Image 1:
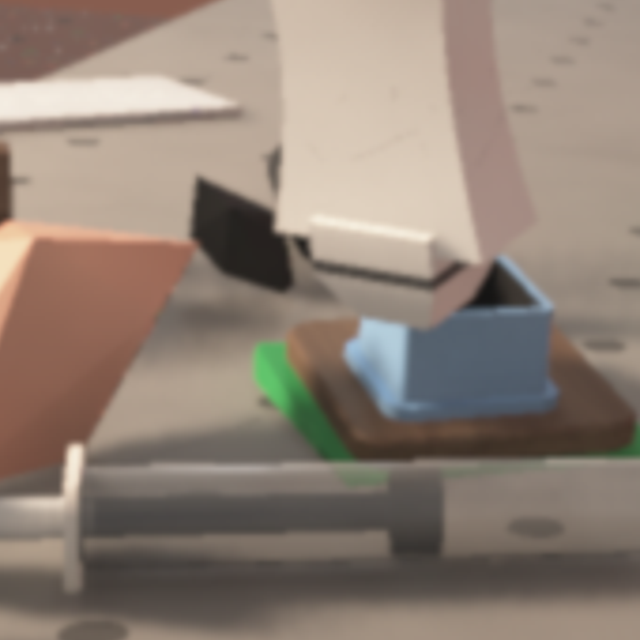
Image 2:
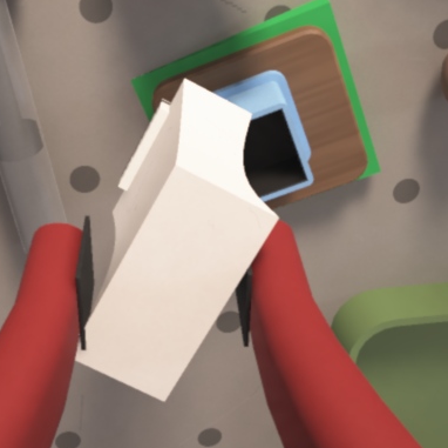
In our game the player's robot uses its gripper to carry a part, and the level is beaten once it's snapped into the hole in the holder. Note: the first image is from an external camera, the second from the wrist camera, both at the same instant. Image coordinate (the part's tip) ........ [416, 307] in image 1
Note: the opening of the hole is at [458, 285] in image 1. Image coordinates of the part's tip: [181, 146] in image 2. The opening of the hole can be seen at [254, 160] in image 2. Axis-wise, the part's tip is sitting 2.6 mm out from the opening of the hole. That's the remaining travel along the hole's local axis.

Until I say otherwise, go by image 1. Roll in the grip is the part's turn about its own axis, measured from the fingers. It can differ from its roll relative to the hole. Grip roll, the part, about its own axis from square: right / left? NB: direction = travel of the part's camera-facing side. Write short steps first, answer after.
Across its tip, its midline runs from [382, 301] to [450, 314]
Square in the fingers, that would run from [375, 310] to [456, 305]
So it's rolled about 28° left
Answer: left

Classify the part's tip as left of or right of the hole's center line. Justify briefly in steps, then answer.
Tip at [416, 307], hole at [458, 285]
Gap along the axis ≈ 2.6 mm
Pushed straight in, it lands at [415, 324]
Its miss has a component of 39.9 px left
Scale that way ≈ 7.02 px/mm
Offset = 39.9 / 7.02 = 5.7 mm
Answer: left

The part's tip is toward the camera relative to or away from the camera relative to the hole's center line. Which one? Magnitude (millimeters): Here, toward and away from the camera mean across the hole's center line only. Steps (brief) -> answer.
Image 1: tip at [416, 307], hole at [458, 285]
Image 2: tip at [181, 146], hole at [254, 160]
Let g be the gap along the axis, d the offset away from image 1's camera, and s the offset to the right in image 1
s ≈ -5.7 mm
In image 1 it looks -3.7 mm out along the axis: 0.93 g + 0.36 d = -3.7
In image 2 it looks -14.8 mm across the axis (right is positive): 0.97 d - 0.25 s = -14.8
Solving: g = 2.5 mm, d = -16.7 mm
Answer: toward, 16.7 mm

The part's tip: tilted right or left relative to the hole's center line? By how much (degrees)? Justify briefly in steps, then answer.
Tip at [416, 307]
30 mm back along its center line: [393, 106]
If it were straight, that would be at [430, 102]
The difference has a component of 36.3 px left
At about 7.56 px/mm, that's 36.3 / 7.56 = 4.8 mm
Its back end leans asin(4.8 / 30) = 9° that way, so its tip points right
Answer: right, 9 degrees

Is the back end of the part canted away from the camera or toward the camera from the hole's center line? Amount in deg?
toward, 3 degrees

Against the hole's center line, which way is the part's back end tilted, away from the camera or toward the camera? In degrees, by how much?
toward, 3 degrees
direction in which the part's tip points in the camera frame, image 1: [0.02, 0.89, 0.45]
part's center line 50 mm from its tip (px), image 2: [174, 239]
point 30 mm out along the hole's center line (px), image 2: [274, 231]
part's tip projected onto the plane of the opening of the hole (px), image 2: [181, 141]

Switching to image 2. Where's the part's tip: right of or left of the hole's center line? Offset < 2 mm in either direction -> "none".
left

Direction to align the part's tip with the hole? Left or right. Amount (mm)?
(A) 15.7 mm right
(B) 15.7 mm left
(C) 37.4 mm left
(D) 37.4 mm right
A
